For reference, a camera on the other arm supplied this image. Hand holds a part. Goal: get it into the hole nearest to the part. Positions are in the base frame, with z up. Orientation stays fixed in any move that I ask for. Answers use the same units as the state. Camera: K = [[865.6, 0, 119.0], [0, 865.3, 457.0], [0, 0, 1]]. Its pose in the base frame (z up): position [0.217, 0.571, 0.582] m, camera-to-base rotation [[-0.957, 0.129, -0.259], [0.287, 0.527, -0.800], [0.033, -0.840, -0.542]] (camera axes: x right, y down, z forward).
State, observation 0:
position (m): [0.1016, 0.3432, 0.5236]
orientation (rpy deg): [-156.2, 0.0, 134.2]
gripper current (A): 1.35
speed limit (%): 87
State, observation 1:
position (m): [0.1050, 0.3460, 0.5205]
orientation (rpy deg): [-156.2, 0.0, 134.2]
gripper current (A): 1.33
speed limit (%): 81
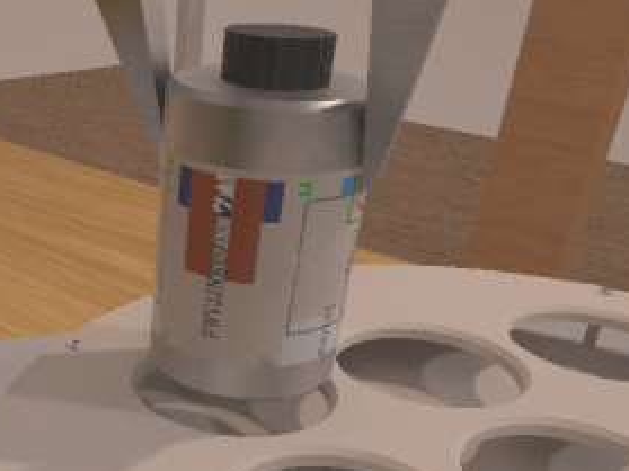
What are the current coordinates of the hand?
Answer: [0.1050, 0.3460, 0.5205]
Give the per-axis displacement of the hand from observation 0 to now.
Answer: [0.0034, 0.0028, -0.0031]
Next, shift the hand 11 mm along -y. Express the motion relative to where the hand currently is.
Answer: [0.0000, -0.0110, 0.0000]
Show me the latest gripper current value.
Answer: 1.33 A
